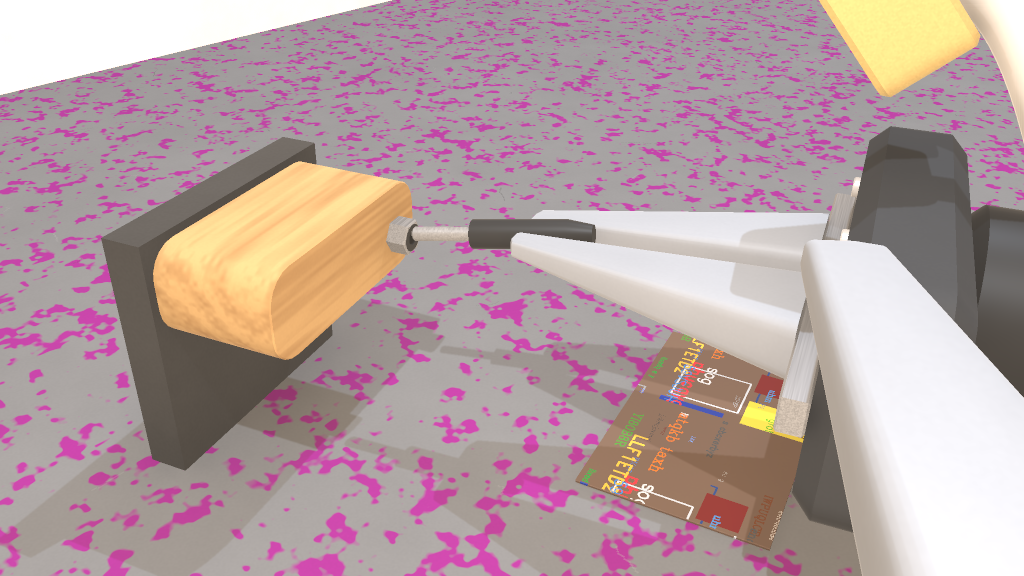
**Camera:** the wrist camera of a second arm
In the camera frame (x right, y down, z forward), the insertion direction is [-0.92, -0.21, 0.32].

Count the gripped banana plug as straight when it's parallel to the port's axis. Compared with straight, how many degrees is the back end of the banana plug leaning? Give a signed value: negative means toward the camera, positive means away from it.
+2°

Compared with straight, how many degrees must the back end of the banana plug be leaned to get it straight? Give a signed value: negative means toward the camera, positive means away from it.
-2°

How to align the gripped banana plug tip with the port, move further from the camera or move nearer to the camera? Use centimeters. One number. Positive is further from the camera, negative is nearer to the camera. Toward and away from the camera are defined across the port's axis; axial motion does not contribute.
0.47

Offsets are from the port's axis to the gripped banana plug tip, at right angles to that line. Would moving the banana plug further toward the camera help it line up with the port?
No

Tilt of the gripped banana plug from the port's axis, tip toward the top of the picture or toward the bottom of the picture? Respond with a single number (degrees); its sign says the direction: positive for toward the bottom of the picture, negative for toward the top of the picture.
11

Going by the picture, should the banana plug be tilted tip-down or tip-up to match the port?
tip-up

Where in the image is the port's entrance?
(412, 237)

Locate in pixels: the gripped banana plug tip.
(413, 233)

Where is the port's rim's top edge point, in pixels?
(414, 230)

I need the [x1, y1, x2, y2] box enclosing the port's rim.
[409, 230, 416, 245]

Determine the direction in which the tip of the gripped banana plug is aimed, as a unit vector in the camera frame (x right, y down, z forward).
[-0.95, -0.02, 0.30]

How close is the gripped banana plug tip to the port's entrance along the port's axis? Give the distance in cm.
0.22 cm

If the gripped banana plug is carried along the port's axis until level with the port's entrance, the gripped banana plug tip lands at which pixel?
(406, 232)

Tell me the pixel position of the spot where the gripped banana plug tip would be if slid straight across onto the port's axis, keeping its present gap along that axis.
(419, 239)

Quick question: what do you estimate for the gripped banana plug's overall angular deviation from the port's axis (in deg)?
11°
